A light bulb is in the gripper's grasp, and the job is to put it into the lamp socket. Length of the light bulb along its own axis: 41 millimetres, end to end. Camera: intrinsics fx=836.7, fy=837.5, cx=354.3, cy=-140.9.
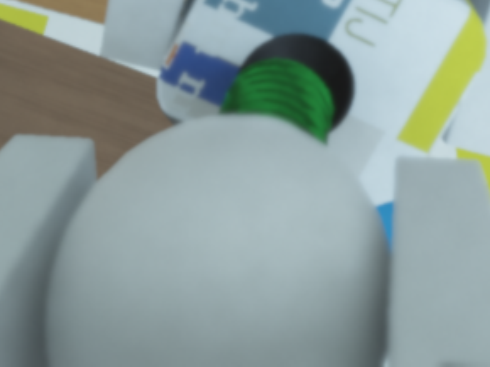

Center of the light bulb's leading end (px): (280, 104)
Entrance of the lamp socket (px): (295, 89)
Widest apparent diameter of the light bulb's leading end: 104 px
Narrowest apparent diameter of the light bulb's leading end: 91 px
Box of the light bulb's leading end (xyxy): [228, 57, 331, 149]
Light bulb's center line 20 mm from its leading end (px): (244, 227)
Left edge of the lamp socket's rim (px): (234, 91)
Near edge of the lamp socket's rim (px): (294, 33)
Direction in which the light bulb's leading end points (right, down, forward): [0.07, -0.26, 0.96]
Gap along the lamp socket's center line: 1 mm
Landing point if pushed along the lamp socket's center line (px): (280, 99)
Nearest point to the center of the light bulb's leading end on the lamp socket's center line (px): (295, 93)
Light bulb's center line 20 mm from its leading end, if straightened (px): (279, 217)
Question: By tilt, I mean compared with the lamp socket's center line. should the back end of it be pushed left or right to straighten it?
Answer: right
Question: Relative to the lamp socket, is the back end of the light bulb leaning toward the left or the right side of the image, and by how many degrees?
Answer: Toward the left side, 9 degrees
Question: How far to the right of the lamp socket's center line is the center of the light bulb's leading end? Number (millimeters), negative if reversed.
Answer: -2
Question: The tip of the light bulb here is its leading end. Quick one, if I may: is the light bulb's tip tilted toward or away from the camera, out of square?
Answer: Toward
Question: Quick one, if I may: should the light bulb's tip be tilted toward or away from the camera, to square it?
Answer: Away
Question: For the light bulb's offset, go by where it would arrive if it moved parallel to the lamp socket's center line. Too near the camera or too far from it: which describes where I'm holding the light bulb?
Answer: Too far from it.
